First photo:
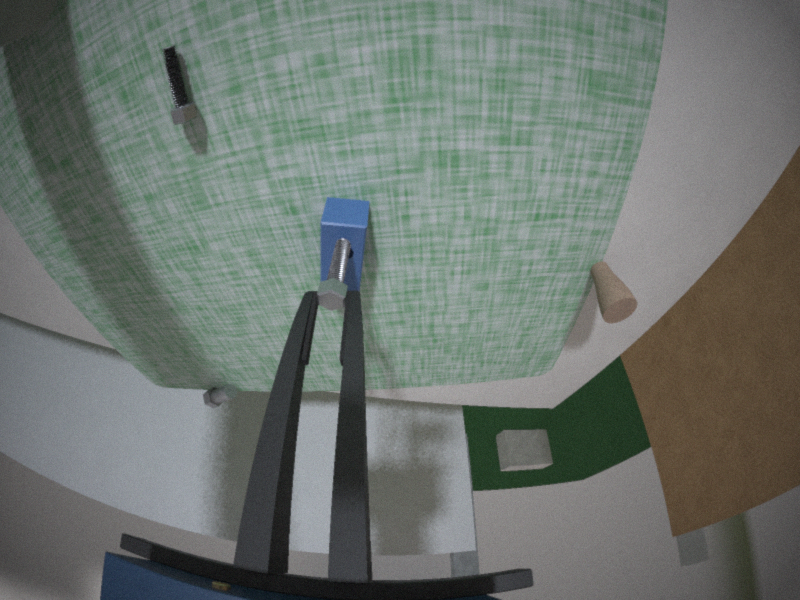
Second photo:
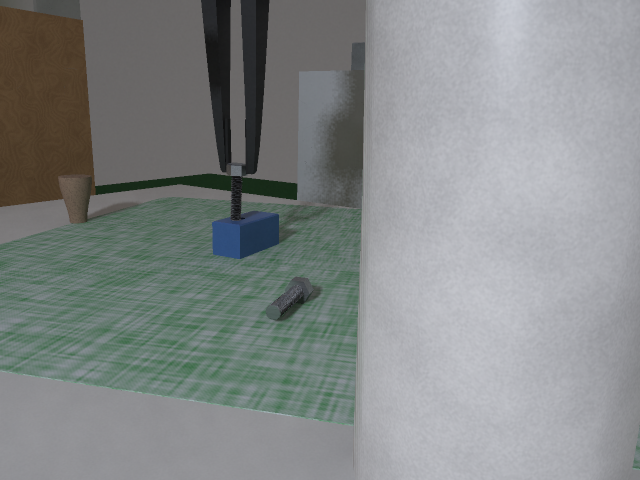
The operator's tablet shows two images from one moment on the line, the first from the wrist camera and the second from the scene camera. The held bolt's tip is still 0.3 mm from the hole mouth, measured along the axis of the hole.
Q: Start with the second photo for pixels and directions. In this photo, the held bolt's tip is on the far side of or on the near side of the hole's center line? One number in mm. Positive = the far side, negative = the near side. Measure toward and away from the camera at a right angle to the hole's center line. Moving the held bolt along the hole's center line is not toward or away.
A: -6.1
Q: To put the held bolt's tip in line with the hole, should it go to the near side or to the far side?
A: far side
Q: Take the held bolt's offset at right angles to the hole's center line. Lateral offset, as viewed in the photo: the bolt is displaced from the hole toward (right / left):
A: Left
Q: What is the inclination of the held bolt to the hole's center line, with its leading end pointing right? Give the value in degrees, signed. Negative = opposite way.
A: -2
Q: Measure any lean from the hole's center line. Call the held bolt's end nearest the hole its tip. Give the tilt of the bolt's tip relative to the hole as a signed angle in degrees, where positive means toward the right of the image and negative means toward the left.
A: -2°
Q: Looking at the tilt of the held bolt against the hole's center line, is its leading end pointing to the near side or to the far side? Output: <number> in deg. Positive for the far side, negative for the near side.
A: 1
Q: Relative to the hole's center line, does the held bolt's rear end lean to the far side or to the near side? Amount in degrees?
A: near side, 1°
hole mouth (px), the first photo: [345, 253]
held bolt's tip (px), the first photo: [343, 243]
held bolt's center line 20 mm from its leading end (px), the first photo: [337, 270]
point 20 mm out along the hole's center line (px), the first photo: [342, 279]
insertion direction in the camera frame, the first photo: [-0.02, -0.75, 0.66]
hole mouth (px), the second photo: [239, 218]
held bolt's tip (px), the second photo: [235, 219]
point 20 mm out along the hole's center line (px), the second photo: [238, 190]
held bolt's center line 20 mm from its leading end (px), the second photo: [236, 191]
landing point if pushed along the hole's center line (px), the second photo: [235, 220]
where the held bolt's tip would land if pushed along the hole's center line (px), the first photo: [343, 243]
